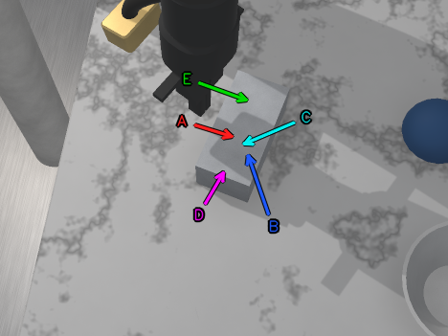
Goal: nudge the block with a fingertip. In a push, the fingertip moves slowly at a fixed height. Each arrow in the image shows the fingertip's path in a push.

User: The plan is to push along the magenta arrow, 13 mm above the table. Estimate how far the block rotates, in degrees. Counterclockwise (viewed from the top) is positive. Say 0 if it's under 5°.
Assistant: 0
